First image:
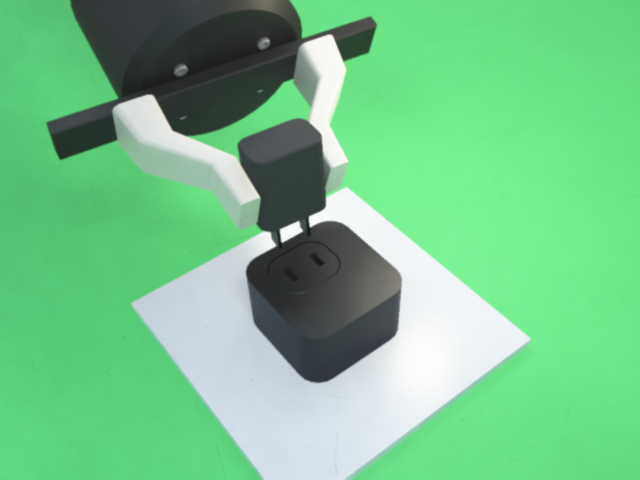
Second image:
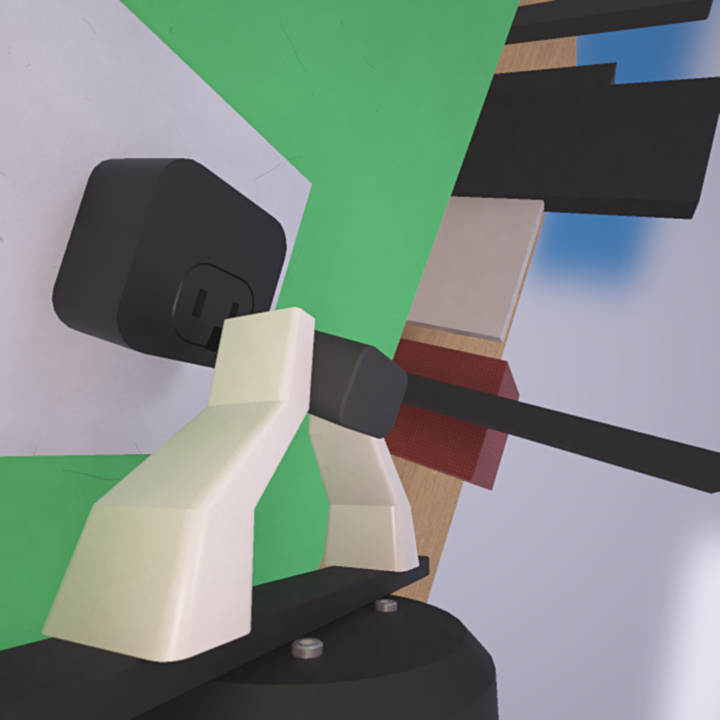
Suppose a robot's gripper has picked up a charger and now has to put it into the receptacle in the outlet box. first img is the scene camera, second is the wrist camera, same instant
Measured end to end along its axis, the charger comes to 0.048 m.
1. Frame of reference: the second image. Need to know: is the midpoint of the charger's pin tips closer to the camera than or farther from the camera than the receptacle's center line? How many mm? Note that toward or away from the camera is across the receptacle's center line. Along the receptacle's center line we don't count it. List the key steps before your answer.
The second image: tip at [227, 345], receptacle at [217, 309]
The first image: tip at [291, 238], receptacle at [303, 266]
Let g be the gap along the axis, d the offset away from the second image's camera, and s the offset downward in the second image
s ≈ 8.9 mm
In the second image it looks 4.5 mm out along the axis: 0.67 g + 0.74 d - 0.04 s = 4.5
In the first image it looks 11.6 mm out along the axis: 0.67 g - 0.44 d + 0.6 s = 11.6
Solving: g = 8.6 mm, d = -1.2 mm
So: 1.2 mm closer
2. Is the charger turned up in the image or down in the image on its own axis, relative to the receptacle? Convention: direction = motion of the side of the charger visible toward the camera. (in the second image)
up
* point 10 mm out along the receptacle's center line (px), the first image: [302, 249]
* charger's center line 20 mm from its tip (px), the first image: [286, 199]
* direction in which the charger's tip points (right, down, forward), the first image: [0.05, 0.71, 0.70]
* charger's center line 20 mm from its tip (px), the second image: [283, 364]
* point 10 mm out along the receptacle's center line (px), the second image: [242, 315]
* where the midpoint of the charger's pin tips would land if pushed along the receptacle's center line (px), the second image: [205, 339]
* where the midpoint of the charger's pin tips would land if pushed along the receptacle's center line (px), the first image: [292, 252]
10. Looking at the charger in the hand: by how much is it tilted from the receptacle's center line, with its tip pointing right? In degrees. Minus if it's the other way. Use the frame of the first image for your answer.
1
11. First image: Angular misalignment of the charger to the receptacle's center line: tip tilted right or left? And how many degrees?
1° right
